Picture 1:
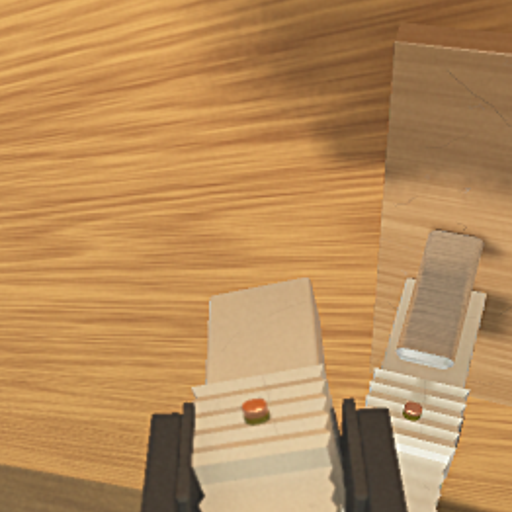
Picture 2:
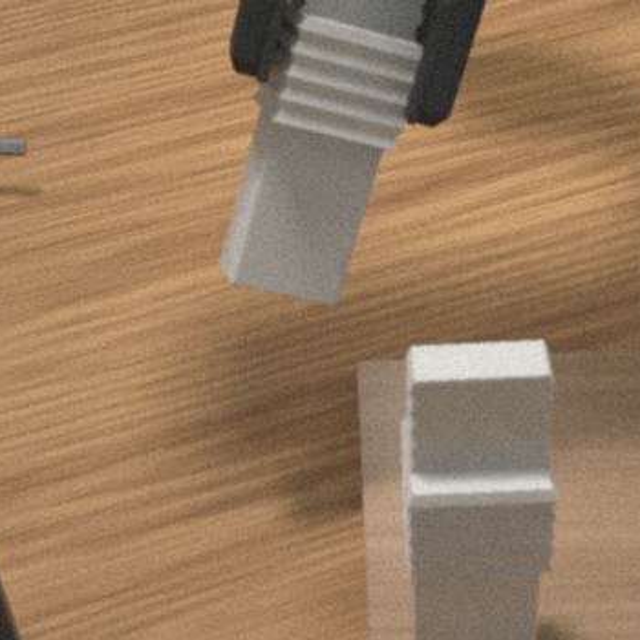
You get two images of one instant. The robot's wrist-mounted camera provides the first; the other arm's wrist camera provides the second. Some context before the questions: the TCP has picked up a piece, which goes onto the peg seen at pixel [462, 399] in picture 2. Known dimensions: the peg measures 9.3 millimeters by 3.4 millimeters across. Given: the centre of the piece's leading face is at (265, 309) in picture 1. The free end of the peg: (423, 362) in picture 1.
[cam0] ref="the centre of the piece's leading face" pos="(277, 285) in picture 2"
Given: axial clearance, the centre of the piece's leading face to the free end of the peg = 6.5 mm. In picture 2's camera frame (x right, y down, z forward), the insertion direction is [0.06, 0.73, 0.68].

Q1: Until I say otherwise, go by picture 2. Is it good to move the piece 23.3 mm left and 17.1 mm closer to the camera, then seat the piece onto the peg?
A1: Not yet. That move goes the wrong way. Swing the piece's tail end 19 degrees left and 22 degrees closer to the camera, pivoting on its leading end. Twist it 11 degrees clockwise, as seen from its tail end. Move the piece 23.3 mm right and 17.1 mm closer to the camera. Then push it straight on.
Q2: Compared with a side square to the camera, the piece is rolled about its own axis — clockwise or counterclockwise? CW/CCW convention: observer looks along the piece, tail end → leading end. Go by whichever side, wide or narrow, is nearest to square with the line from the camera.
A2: Counterclockwise
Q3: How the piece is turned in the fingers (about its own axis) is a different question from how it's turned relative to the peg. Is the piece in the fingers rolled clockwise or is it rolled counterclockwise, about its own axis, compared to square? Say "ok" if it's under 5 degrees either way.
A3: Counterclockwise
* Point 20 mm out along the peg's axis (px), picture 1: (393, 475)
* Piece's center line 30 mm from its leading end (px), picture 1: (270, 462)
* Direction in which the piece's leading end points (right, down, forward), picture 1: [0.06, -0.67, 0.74]
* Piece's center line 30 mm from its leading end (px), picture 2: (340, 61)
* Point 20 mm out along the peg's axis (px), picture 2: (464, 270)
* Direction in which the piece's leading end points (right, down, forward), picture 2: [-0.27, 0.89, 0.36]
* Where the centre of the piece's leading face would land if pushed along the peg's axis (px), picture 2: (280, 324)
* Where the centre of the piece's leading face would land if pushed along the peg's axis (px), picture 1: (278, 273)
